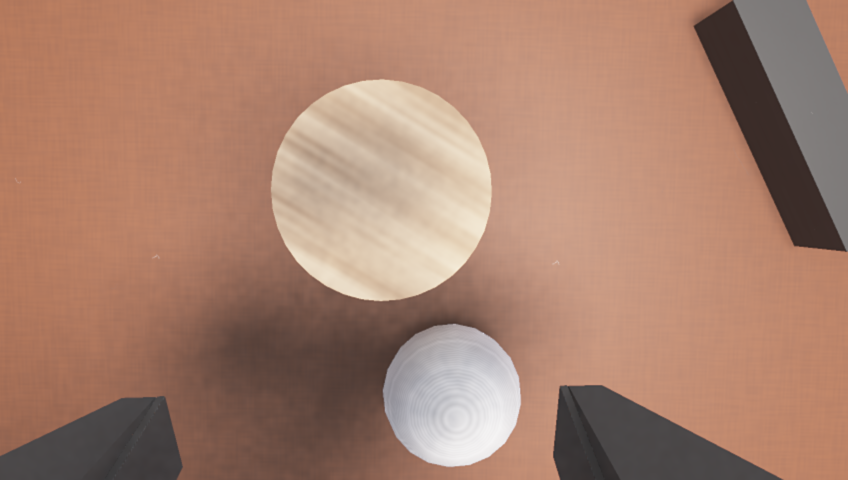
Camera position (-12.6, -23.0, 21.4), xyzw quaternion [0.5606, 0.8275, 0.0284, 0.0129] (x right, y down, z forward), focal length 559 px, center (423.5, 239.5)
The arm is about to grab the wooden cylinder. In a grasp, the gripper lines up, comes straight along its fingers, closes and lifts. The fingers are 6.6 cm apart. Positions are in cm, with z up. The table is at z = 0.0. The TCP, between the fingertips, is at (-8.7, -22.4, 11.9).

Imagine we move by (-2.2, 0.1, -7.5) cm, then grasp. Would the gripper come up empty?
Yes
